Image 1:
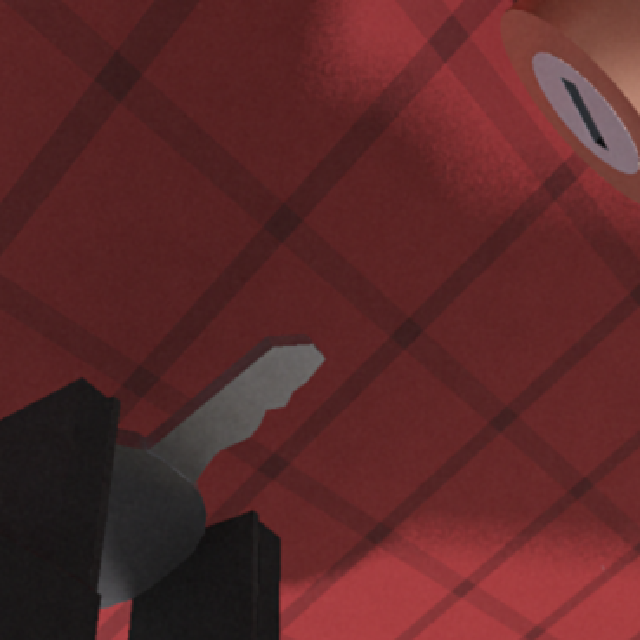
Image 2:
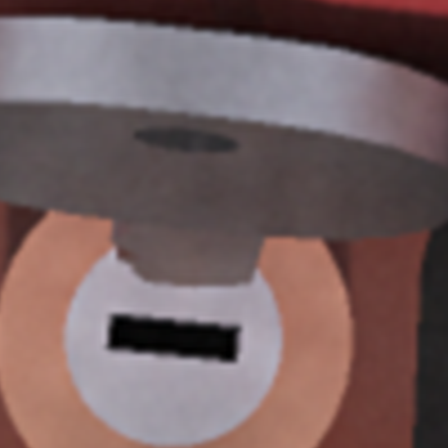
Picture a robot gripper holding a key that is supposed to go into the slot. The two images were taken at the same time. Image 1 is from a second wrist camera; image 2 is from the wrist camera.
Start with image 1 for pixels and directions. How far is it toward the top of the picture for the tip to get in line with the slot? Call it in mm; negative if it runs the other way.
-0.7
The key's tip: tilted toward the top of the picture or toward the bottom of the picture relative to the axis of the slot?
Down
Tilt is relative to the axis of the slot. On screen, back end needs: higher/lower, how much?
Lower, 2.8°
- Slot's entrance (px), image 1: (585, 114)
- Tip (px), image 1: (315, 346)
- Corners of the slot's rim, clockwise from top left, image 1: (559, 75), (575, 83), (610, 151), (594, 142)
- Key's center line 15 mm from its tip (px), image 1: (204, 436)
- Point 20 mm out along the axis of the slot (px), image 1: (415, 266)
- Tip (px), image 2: (172, 266)
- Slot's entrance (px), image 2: (173, 338)
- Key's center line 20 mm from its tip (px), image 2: (180, 192)
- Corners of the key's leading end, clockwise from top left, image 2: (151, 244), (197, 249), (193, 287), (146, 282)
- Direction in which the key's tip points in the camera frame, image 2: [-0.09, 0.21, 0.97]
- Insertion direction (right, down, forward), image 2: [-0.06, 0.17, 0.98]
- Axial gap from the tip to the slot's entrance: 32.3 mm
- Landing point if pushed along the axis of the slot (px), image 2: (180, 329)
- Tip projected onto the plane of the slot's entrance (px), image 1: (580, 109)
